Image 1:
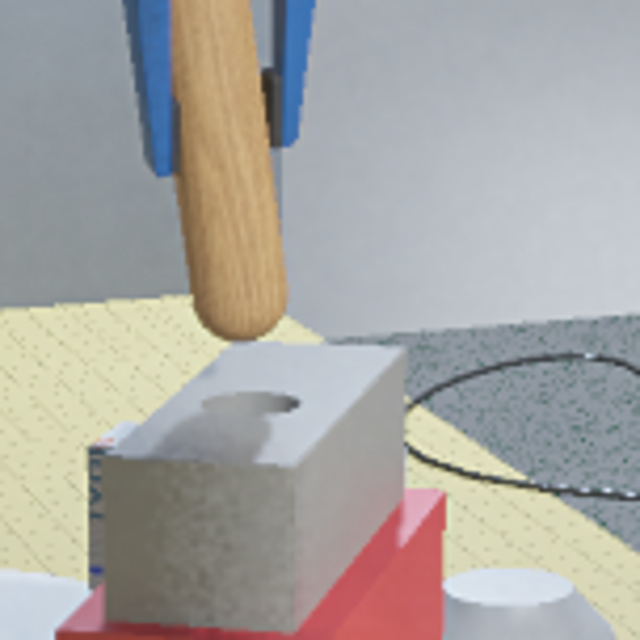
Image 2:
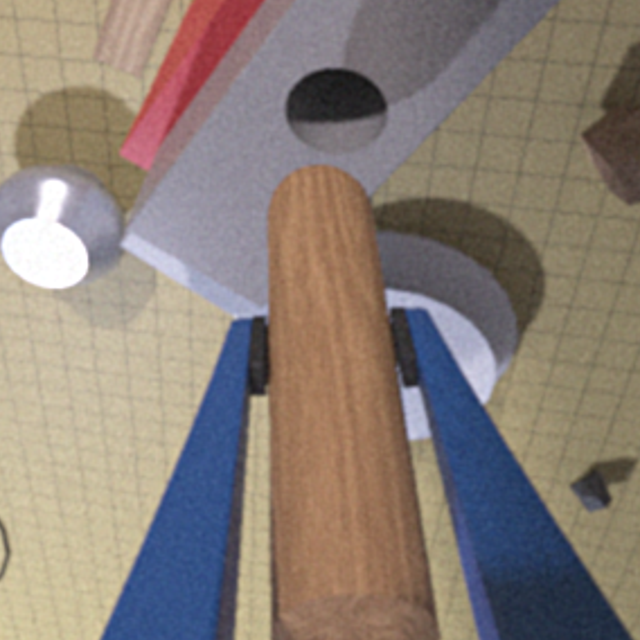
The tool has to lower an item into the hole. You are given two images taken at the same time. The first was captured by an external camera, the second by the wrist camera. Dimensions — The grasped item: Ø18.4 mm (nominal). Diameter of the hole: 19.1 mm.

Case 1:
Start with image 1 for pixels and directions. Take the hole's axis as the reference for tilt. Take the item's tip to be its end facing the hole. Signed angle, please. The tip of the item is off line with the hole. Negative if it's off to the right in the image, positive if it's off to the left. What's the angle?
-7.6°
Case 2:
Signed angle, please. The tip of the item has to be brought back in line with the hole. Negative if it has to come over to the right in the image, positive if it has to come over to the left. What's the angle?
7.6°
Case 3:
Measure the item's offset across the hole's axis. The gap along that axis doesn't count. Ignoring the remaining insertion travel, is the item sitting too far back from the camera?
Yes.
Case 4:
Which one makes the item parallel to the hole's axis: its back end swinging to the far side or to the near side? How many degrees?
2.2° to the far side
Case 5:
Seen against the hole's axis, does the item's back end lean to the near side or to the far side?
near side
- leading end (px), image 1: [246, 340]
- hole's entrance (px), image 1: [251, 403]
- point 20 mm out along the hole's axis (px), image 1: [251, 298]
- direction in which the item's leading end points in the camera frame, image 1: [0.17, 0.91, 0.39]
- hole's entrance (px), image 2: [336, 112]
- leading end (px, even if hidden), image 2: [317, 185]
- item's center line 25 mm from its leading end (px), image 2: [325, 280]
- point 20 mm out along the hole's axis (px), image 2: [327, 175]
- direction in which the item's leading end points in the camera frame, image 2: [0.03, -0.57, 0.82]
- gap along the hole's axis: 9.8 mm
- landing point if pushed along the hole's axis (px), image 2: [321, 155]
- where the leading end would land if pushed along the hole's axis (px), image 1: [246, 391]
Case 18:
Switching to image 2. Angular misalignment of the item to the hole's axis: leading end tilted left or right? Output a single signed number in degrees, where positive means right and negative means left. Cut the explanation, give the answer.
-7.9
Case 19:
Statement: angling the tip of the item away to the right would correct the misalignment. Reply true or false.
true
